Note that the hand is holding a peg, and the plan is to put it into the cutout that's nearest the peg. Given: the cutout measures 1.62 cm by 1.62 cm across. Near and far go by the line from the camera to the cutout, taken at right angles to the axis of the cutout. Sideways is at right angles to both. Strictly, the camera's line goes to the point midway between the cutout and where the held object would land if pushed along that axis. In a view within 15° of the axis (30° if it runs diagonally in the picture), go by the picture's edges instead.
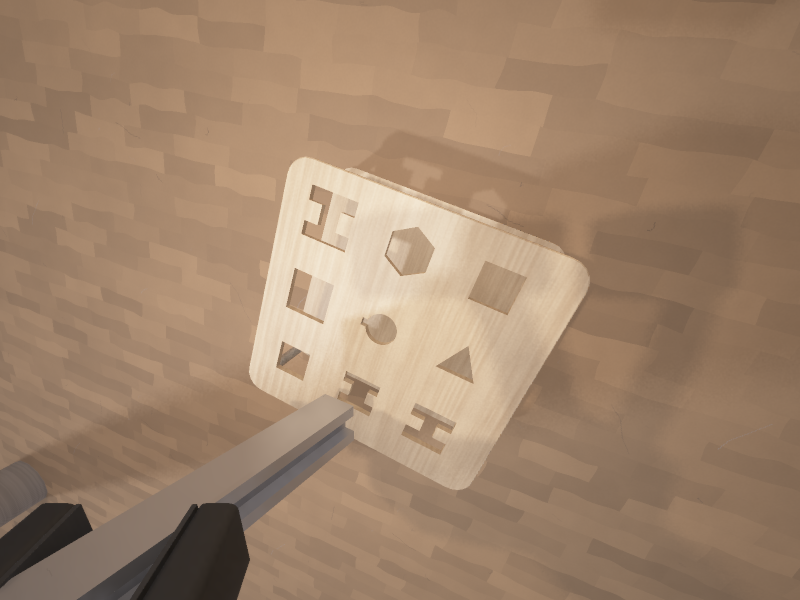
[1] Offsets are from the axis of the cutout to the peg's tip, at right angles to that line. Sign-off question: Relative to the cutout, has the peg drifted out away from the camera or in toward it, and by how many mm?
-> Out away from the camera, 5.4 mm

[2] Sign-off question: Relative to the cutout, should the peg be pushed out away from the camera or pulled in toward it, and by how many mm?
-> In toward the camera, 5.4 mm

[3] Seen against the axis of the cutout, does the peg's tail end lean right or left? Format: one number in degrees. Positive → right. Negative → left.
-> -16

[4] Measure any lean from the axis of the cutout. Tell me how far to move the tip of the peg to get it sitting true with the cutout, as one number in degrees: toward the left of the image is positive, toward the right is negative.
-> 16°

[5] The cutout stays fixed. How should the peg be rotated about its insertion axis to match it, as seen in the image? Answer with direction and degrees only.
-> clockwise 19 degrees

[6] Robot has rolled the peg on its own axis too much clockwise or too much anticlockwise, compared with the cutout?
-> anticlockwise

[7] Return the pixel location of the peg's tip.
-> x=339, y=416

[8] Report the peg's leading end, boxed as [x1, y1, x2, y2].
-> [325, 394, 353, 439]

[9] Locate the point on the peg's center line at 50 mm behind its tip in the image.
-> x=214, y=504

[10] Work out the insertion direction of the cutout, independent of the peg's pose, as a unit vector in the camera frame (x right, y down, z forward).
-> [0.28, -0.28, 0.92]

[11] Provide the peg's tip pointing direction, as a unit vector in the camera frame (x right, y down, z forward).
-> [0.54, -0.19, 0.82]

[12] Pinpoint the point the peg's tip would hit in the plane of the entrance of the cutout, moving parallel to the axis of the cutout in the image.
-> x=350, y=401

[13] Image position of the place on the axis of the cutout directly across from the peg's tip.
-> x=346, y=409
